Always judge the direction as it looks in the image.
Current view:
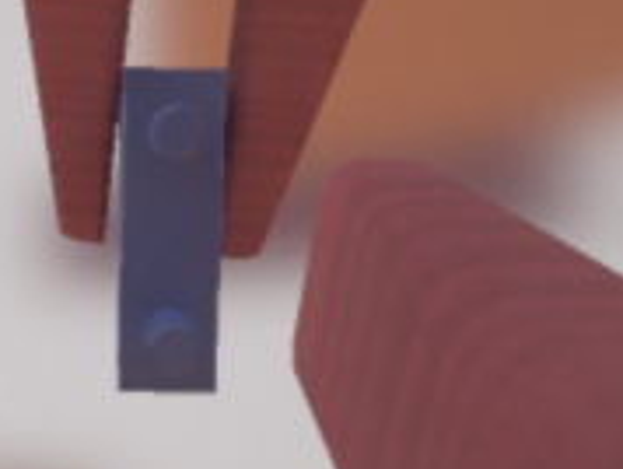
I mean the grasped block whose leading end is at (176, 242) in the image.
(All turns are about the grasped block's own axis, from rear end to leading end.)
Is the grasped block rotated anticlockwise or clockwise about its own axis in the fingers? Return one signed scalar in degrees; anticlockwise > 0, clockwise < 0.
5.5

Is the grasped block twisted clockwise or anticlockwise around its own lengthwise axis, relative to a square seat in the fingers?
anticlockwise
